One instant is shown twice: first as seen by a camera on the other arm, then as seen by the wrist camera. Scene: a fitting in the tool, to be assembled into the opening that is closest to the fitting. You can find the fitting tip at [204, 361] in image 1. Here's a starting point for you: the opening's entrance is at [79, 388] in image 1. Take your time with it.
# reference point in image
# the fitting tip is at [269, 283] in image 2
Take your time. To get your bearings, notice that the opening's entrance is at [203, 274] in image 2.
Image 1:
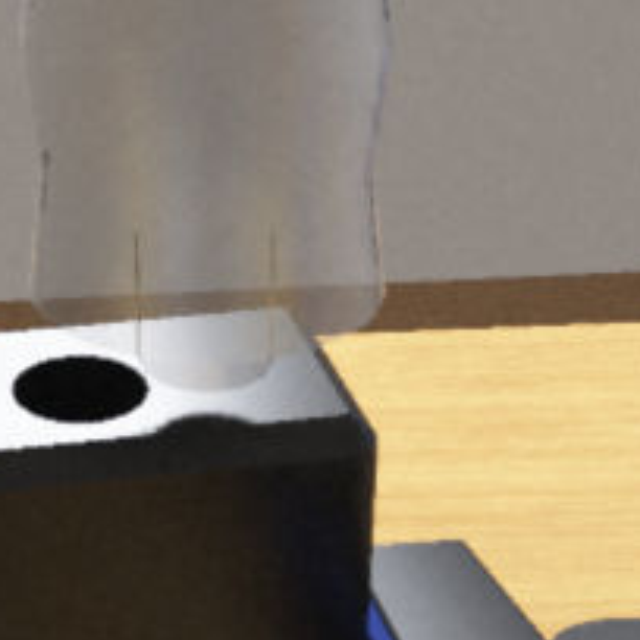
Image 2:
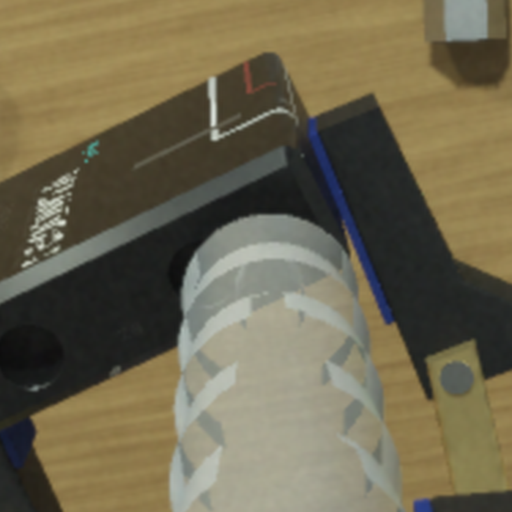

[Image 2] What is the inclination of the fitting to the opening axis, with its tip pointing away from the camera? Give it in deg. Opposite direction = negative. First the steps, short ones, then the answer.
Tip at [269, 283]
50 mm back along its center line: [284, 474]
If it were straight, that would be at [294, 490]
The difference has a component of 16.4 px towards the camera
At about 9.75 px/mm, that's 16.4 / 9.75 = 1.7 mm
Its rear end leans asin(1.7 / 50) = 2° that way, so its tip points away from the camera
=> 2
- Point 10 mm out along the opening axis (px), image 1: [76, 246]
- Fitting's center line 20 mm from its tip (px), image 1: [203, 49]
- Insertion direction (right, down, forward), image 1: [0.07, 0.91, 0.41]
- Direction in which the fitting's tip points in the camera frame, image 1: [0.07, 0.92, 0.38]
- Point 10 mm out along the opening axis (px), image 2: [204, 306]
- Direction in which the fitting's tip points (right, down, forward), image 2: [-0.01, -0.30, 0.95]
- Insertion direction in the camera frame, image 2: [-0.03, -0.33, 0.94]
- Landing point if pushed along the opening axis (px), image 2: [268, 273]
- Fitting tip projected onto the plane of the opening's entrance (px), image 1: [204, 405]
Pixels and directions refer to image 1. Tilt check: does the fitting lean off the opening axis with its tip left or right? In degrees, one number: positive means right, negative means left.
1
